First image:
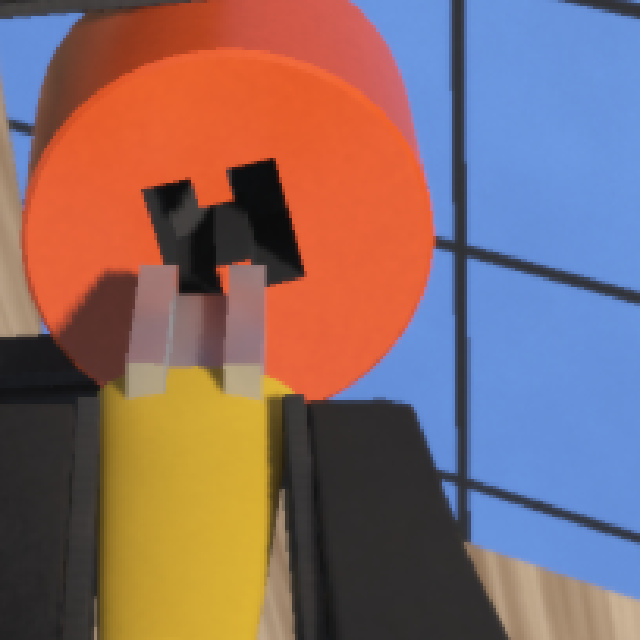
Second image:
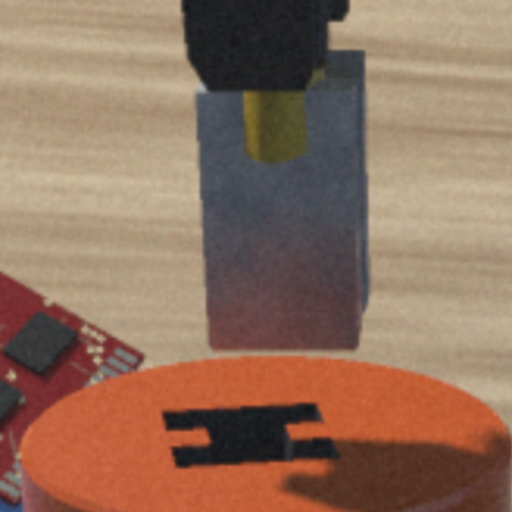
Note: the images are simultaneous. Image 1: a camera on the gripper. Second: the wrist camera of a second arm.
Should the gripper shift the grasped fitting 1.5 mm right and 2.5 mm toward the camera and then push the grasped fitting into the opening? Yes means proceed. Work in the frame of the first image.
No. Tilt the grasped fitting's rear end 3 deg right, pivoting on its tip. Twist it 14 deg counterclockwise, as seen from its rear end. Then make that move, and slide it straight in.

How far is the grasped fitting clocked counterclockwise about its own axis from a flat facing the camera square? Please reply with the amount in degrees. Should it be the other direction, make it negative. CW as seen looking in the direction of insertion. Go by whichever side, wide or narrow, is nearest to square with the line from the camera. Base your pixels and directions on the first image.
5
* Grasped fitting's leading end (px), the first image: [203, 317]
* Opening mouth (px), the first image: [224, 233]
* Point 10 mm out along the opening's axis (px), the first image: [228, 305]
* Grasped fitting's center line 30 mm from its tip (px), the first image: [181, 578]
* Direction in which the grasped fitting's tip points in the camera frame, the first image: [0.03, -0.48, 0.87]
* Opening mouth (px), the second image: [248, 434]
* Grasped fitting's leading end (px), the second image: [291, 325]
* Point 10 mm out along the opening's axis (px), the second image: [245, 256]
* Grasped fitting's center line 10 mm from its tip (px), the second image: [284, 140]
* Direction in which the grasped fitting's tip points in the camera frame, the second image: [0.04, 0.88, 0.47]
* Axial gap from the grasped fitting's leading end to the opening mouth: 6.7 mm
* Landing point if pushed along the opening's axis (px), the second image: [292, 445]
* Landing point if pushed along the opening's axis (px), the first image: [202, 269]
